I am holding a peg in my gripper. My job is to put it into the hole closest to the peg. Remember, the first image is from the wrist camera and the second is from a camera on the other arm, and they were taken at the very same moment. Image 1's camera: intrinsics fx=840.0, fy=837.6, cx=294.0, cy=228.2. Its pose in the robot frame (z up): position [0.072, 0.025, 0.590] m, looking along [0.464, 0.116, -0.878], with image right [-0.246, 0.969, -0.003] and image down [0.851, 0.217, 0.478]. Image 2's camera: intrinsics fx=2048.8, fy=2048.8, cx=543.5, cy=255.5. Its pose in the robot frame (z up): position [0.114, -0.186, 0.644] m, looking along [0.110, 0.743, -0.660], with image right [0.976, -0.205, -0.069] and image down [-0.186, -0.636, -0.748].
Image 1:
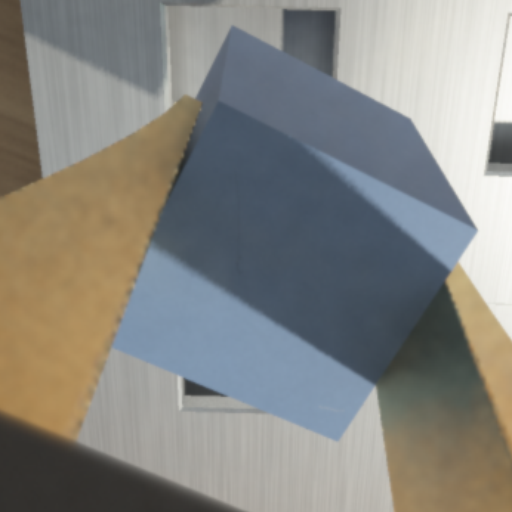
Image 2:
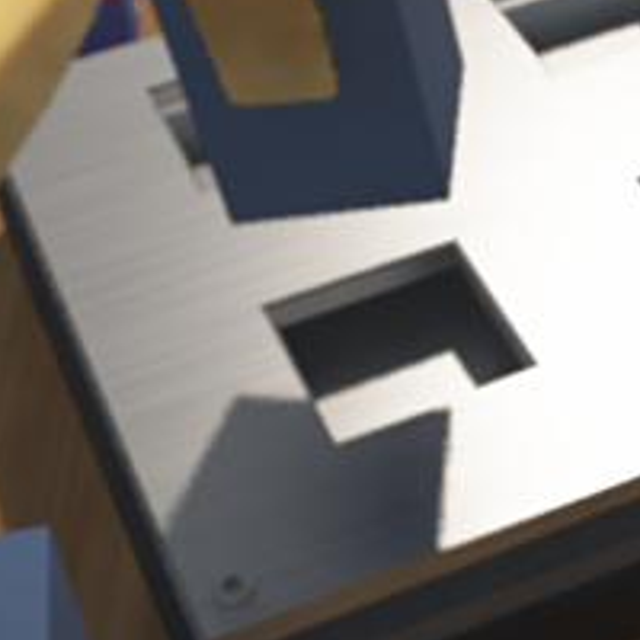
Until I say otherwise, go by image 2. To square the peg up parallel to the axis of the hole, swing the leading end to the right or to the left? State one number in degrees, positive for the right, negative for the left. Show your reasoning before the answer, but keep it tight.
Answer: Leading end at (352, 142)
10 mm back along its center line: (334, 84)
If it were straight, that would be at (342, 83)
The difference has a component of 7.7 px to the left
At about 7.59 px/mm, that's 7.7 / 7.59 = 1.0 mm
Its rear end leans asin(1.0 / 10) = 6° that way, so its leading end points to the right
So: -6
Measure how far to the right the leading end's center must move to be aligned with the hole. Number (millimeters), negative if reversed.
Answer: 2.0
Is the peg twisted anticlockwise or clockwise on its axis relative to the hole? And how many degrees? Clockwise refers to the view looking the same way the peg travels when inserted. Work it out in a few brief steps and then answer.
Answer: Across its leading end, its midline runs from (246, 154) to (458, 130)
Matched to the hole, that would run from (251, 184) to (450, 102)
So it's rolled about 26° clockwise
So: Clockwise, 26°
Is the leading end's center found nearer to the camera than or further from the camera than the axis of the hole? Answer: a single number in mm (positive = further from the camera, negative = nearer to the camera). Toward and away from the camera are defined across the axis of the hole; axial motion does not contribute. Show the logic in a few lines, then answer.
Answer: Image 2: leading end at (352, 142), hole at (397, 335)
Image 1: leading end at (276, 158), hole at (250, 91)
Let g be the gap along the axis, d the offset away from image 2's camera, and s the offset to the right in image 2
s ≈ -2.0 mm
In image 2 it looks 26.7 mm out along the axis: 0.73 g + 0.68 d = 26.7
In image 1 it looks 5.4 mm across the axis (right is positive): 0.99 d - 0.13 s = 5.4
Solving: g = 31.7 mm, d = 5.2 mm
So: 5.2
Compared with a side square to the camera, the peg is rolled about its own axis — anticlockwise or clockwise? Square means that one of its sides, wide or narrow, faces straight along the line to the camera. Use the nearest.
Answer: Clockwise
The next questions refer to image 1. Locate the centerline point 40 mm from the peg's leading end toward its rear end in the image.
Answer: (283, 277)
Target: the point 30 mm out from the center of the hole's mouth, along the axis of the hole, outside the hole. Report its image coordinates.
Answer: (240, 157)
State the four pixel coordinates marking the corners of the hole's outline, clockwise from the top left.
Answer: (164, 6), (336, 11), (328, 168), (171, 164)
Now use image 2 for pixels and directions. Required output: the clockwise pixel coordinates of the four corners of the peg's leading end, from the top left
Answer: (261, 89), (465, 64), (451, 202), (230, 226)
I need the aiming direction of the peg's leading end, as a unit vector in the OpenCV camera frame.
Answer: [0.17, 0.74, 0.66]
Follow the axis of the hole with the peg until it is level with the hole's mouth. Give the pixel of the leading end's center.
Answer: (380, 313)
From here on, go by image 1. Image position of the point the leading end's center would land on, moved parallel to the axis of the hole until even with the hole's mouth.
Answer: (280, 89)
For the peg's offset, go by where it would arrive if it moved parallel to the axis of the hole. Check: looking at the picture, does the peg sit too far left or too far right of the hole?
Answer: Too far right
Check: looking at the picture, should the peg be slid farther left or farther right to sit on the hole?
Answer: Farther left
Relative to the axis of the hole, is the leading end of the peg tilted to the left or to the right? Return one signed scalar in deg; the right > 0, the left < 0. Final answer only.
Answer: -2
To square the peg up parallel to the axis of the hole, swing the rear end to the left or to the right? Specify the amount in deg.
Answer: Left, 2°
